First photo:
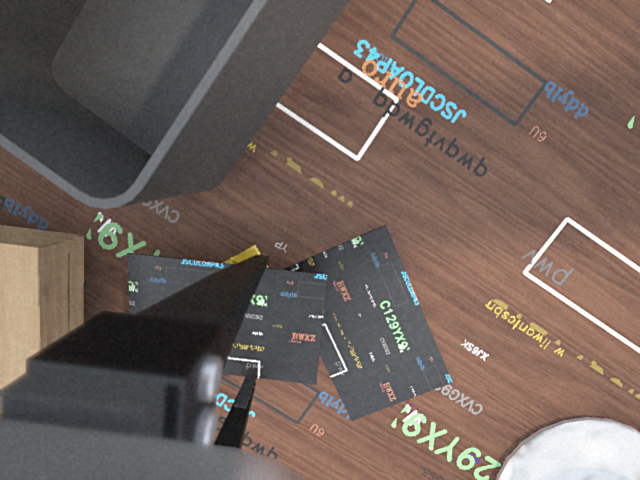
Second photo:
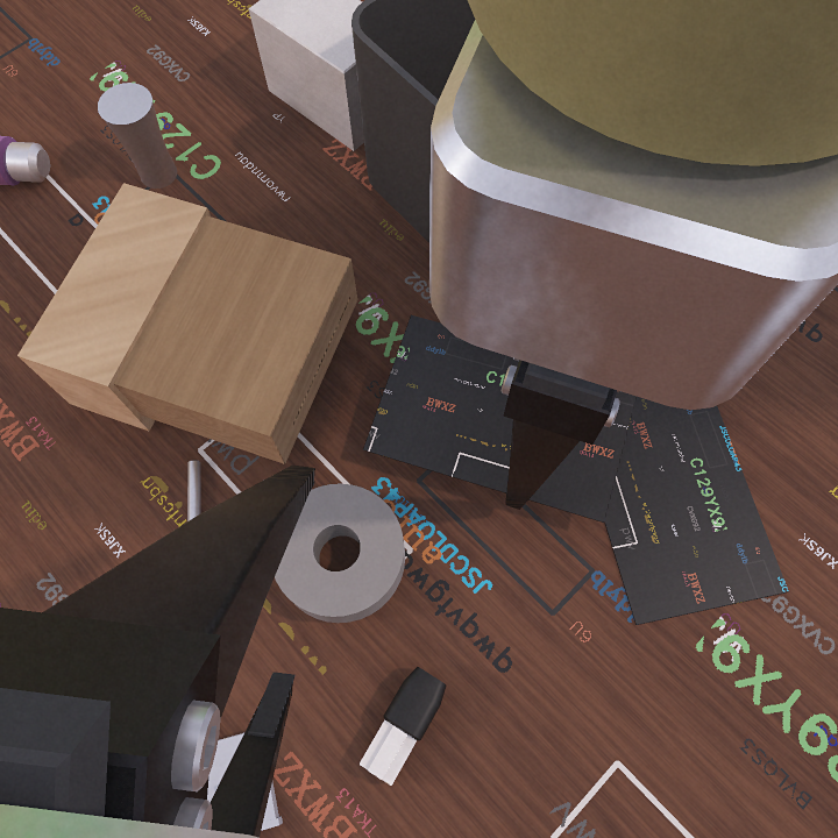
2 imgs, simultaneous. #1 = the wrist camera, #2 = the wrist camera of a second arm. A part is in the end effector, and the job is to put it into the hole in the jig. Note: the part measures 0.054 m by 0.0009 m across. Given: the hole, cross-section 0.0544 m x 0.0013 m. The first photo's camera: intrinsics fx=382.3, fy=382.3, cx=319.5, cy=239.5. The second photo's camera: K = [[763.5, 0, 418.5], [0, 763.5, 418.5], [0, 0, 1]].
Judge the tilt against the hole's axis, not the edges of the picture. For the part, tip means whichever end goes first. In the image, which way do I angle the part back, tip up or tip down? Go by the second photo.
Tip up
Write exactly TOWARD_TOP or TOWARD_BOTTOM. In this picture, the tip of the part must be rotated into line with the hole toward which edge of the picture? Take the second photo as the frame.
TOWARD_TOP
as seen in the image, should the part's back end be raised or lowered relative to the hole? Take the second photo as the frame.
it should be lowered.
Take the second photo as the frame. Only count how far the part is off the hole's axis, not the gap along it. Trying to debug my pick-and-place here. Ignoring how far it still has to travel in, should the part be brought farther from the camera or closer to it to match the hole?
Closer
